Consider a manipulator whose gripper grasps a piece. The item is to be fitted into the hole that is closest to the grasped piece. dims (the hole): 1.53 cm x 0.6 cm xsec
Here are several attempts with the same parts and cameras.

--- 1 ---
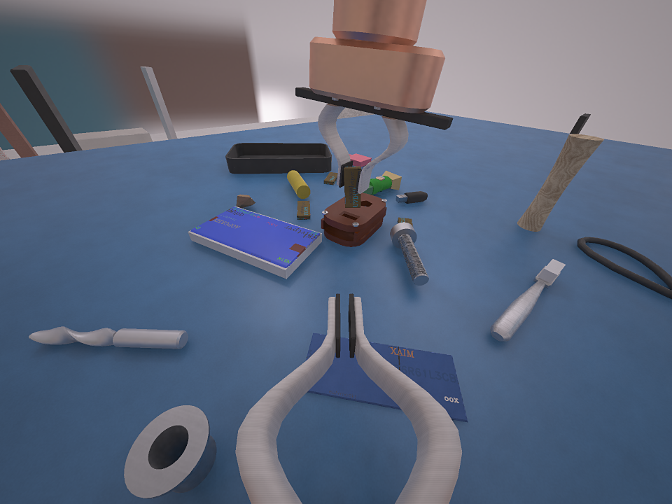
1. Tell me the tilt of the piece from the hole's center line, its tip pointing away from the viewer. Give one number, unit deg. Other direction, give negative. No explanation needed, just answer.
-2
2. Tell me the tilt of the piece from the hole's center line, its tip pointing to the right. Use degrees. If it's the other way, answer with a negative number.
5
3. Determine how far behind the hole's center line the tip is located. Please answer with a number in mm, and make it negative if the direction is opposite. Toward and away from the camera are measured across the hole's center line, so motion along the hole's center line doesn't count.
5
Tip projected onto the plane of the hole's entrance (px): x=352, y=213
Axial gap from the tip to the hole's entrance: 7 mm

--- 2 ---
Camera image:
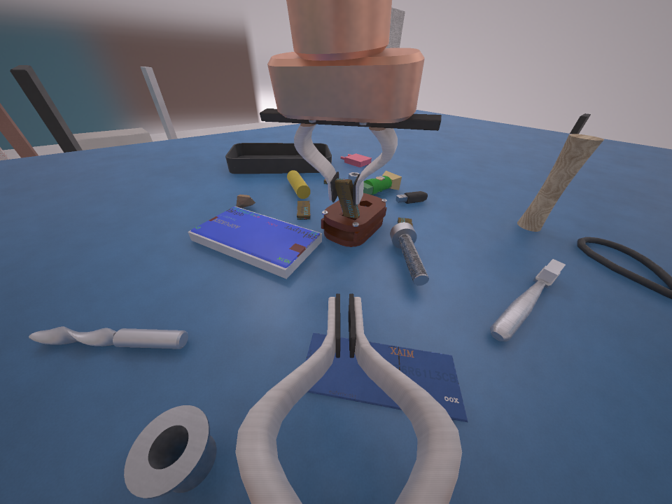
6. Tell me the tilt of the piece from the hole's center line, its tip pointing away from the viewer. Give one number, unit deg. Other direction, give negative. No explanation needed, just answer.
7
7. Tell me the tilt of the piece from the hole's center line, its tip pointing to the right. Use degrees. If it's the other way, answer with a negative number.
16
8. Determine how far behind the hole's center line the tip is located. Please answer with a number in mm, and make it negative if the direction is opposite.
-5
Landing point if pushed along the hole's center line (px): x=351, y=218
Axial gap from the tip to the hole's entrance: 2 mm

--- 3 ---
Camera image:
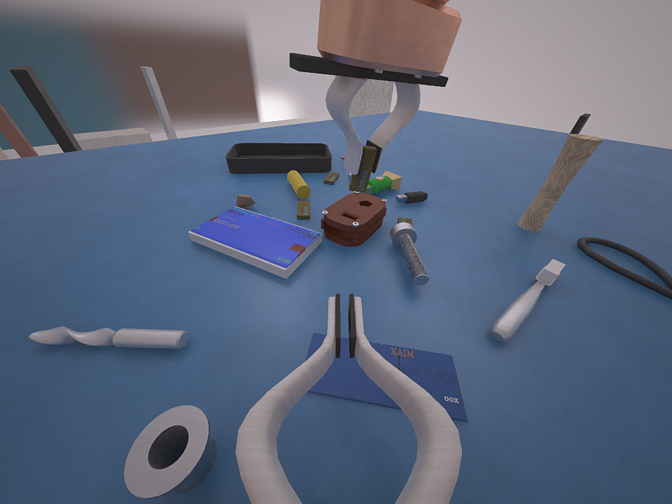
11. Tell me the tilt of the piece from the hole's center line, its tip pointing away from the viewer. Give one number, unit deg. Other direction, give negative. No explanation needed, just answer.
4
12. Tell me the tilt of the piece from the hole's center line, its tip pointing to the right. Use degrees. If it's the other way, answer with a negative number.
-7
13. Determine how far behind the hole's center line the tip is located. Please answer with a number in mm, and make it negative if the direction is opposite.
-2
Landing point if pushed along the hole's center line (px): x=354, y=217
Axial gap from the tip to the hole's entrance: 27 mm
